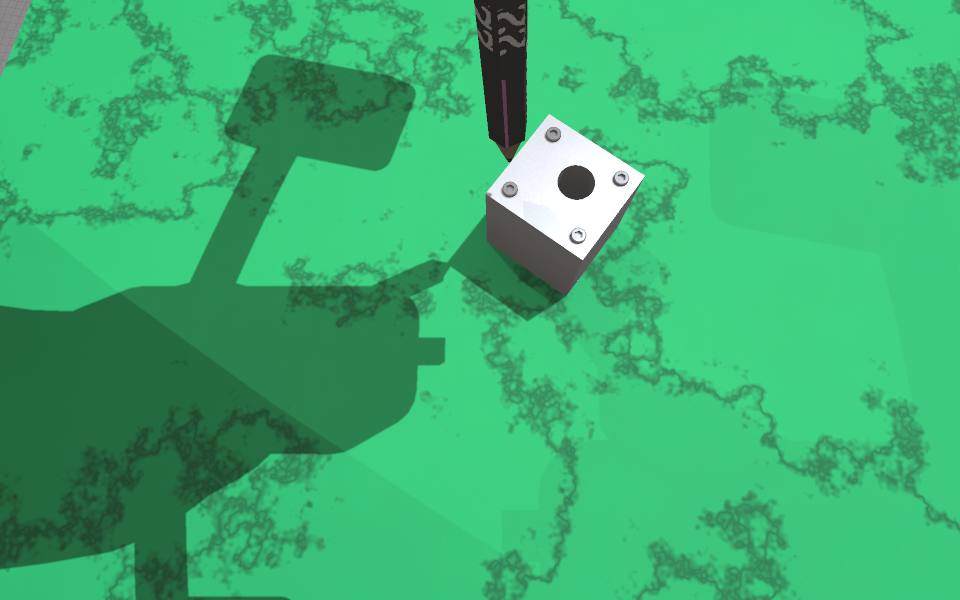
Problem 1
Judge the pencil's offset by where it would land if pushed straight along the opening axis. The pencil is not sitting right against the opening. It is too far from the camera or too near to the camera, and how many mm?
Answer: Too near to the camera, by 4.6 mm.

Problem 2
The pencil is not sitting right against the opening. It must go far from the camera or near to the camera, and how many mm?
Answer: Far from the camera, by 4.6 mm.

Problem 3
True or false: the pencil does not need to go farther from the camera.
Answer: False

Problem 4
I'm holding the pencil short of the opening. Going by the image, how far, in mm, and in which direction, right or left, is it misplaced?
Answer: 20.9 mm, left

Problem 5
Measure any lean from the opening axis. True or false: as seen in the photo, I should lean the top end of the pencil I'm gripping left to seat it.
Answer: False

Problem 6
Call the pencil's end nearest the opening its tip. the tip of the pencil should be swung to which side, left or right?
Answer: left
